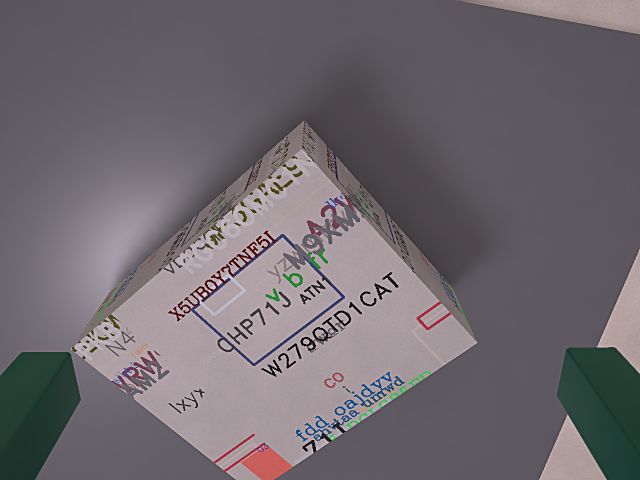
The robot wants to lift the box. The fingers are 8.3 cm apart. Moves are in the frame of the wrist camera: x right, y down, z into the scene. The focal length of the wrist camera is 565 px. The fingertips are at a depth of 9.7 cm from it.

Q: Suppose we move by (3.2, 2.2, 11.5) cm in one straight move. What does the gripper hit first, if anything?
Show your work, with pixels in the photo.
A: Path of the gripper's tip: (318, 375) to (404, 360)
Height above the table: 15.9 cm to 6.2 cm
Nothing is in the way.
Answer: Nothing
